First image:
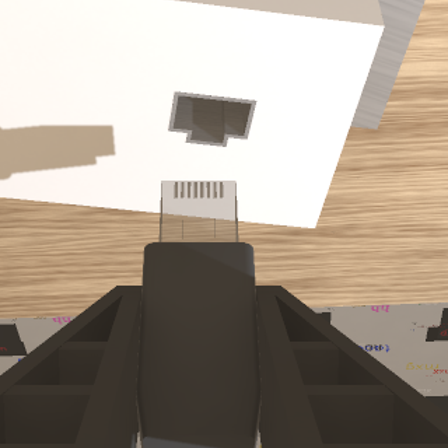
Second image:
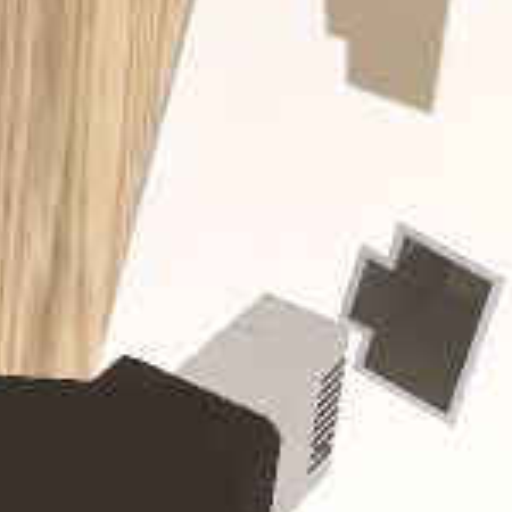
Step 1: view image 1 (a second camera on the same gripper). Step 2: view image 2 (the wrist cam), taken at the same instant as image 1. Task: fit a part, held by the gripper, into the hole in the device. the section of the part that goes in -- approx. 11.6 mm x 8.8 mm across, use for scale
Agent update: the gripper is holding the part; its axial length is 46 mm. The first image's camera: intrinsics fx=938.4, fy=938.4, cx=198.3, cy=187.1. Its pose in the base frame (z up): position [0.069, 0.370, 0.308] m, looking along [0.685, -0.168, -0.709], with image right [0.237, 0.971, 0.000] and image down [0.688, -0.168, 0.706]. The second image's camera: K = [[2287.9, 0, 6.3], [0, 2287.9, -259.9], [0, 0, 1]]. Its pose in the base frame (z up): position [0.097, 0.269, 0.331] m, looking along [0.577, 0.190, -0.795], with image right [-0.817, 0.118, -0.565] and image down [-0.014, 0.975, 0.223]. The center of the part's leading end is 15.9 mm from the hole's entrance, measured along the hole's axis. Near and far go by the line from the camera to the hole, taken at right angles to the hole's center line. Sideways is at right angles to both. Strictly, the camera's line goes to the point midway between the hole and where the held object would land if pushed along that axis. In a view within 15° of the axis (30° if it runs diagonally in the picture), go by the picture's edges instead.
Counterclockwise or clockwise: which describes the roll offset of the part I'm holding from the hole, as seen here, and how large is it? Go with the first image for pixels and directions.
Counterclockwise, 8.3°.
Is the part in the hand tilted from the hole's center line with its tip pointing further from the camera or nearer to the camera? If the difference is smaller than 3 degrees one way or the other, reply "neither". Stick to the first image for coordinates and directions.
neither
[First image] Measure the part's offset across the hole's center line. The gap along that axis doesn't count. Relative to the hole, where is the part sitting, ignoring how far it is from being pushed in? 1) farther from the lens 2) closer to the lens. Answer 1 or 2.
1
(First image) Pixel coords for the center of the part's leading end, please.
[198, 194]
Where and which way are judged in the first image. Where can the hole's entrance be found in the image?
[211, 116]
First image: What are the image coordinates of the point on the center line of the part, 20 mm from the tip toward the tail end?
[198, 294]
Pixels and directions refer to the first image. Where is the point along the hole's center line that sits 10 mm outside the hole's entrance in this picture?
[212, 156]
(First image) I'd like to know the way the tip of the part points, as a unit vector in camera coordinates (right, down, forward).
[0.00, -0.71, 0.71]
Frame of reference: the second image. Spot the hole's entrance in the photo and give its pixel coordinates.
[426, 325]
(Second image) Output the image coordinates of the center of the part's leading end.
[298, 381]
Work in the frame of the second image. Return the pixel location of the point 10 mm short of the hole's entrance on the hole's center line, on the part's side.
[367, 385]
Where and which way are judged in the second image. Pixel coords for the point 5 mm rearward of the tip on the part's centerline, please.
[264, 414]
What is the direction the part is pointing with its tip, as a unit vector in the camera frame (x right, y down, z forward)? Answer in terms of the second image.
[0.56, -0.22, 0.79]
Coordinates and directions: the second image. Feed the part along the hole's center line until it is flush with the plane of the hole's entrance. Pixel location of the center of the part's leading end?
[397, 286]
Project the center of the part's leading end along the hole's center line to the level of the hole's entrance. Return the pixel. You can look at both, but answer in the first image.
[198, 128]
